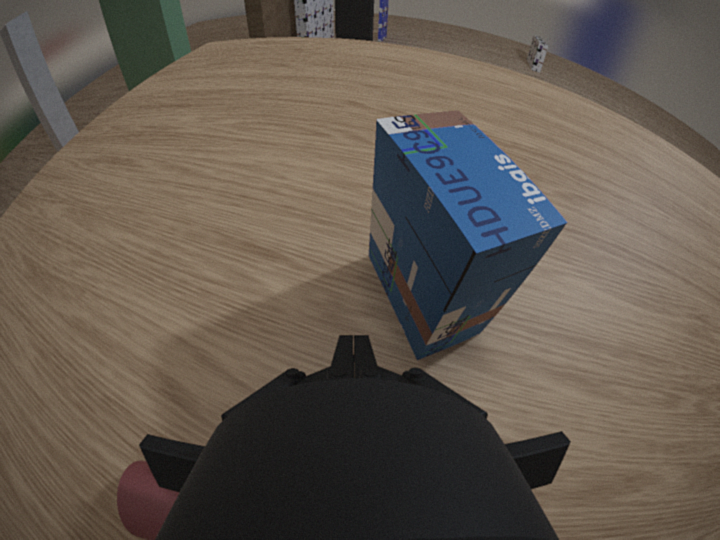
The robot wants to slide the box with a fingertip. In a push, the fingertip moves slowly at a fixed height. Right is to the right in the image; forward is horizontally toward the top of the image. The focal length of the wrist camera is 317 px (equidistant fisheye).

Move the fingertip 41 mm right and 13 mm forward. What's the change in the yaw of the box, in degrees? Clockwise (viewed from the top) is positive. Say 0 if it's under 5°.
-26

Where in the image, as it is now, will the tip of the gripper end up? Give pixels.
[440, 327]

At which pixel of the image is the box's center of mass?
[440, 243]
